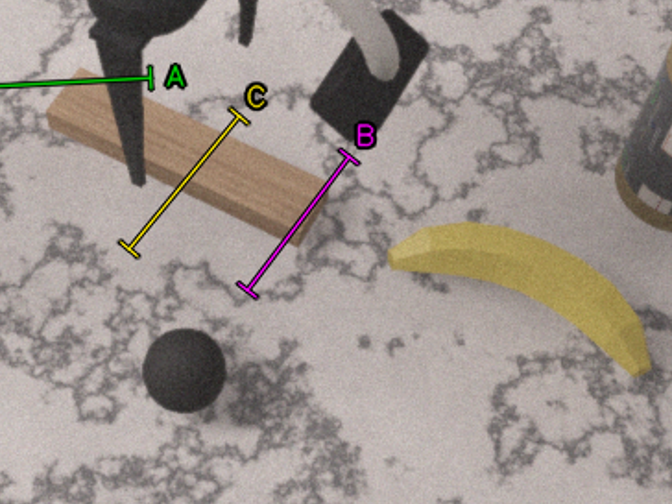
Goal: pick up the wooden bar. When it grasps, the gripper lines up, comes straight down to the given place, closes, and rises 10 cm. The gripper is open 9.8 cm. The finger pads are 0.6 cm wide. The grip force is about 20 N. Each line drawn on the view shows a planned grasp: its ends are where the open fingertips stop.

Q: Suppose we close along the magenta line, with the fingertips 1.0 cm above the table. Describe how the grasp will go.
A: It's held firmly, and lifts cleanly.
